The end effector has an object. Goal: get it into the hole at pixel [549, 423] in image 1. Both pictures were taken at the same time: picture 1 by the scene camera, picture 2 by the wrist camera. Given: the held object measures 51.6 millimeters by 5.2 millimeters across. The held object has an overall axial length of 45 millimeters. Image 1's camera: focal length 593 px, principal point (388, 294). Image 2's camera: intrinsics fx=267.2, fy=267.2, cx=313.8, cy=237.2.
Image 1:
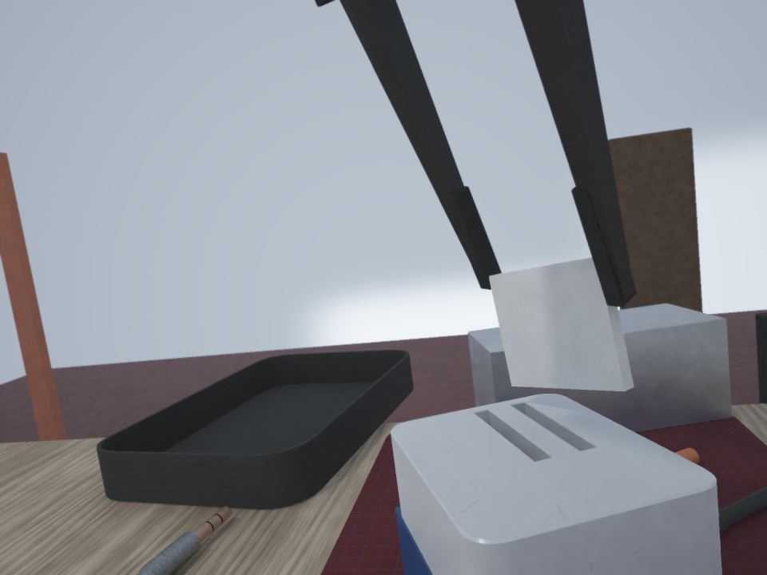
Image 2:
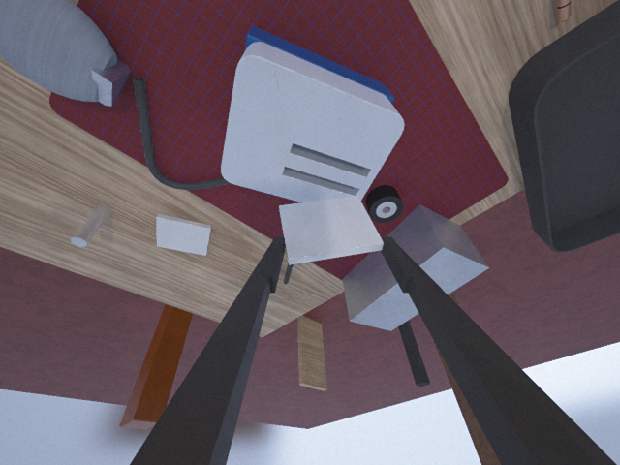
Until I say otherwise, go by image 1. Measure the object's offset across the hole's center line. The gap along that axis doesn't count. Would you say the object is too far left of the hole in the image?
No
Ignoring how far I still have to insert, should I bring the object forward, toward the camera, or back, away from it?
I should bring it forward.
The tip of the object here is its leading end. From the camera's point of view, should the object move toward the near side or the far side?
Toward the near side.
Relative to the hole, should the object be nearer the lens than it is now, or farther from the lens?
Nearer
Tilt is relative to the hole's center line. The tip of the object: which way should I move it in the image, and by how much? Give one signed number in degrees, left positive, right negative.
6.1°
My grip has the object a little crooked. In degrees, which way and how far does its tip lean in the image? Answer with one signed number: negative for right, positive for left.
-6.1°
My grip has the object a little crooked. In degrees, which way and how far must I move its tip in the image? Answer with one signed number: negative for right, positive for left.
6.1°
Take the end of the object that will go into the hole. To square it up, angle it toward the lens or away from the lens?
Away from the lens
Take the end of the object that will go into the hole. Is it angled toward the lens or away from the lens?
Toward the lens
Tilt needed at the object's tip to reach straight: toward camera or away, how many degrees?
Away, 4.9°
